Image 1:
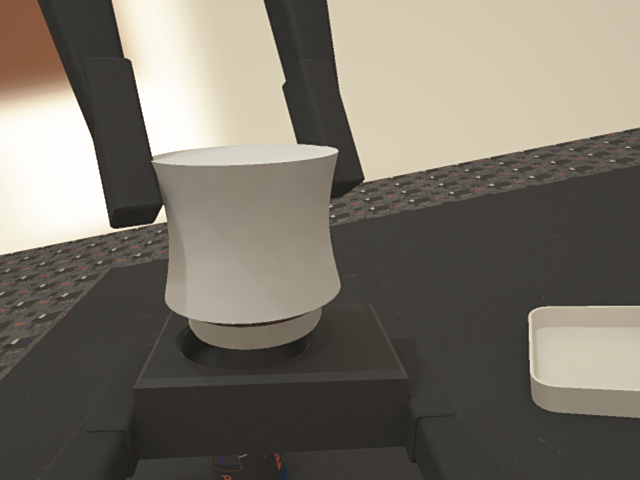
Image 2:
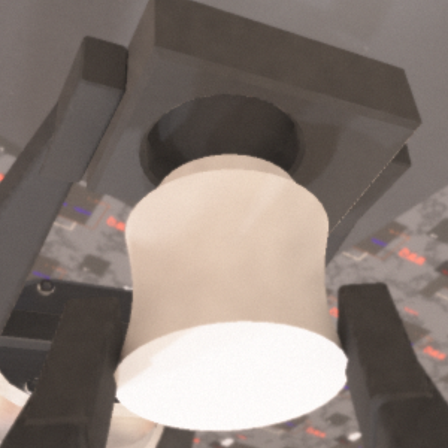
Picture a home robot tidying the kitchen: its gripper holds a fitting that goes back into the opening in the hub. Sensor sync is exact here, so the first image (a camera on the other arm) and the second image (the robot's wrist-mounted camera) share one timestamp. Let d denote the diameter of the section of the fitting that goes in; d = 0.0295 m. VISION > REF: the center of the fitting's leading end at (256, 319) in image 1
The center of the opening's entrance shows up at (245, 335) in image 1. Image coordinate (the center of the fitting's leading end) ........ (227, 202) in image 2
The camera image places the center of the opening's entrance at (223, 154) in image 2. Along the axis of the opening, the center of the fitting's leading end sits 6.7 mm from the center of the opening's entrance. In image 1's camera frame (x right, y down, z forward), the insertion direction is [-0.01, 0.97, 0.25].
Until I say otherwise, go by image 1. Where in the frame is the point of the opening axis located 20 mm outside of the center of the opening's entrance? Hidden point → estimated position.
(243, 255)
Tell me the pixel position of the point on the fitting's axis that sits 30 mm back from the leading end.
(247, 188)
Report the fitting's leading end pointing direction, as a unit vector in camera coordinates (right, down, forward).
[0.03, 0.96, 0.27]
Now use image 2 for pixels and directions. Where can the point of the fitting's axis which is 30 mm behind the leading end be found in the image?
(231, 341)
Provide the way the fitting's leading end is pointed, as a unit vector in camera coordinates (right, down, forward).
[-0.10, -0.72, 0.68]
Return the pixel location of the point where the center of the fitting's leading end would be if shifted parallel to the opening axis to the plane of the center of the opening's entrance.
(225, 176)
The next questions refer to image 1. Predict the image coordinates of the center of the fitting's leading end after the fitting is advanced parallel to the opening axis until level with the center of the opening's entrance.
(257, 346)
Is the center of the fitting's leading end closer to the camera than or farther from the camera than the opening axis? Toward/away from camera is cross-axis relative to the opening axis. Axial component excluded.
Closer
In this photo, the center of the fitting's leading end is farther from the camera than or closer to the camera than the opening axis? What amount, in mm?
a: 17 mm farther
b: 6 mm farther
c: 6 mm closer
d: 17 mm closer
c
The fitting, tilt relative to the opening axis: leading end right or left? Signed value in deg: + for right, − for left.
2.5
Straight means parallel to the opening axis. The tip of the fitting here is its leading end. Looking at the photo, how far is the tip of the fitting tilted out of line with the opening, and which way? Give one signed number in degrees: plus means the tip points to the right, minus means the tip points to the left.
2.5°
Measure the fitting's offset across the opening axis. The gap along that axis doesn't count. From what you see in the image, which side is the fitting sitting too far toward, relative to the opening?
The right
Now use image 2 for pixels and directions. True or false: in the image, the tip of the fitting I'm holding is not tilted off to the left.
True
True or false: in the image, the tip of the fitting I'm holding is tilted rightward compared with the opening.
True
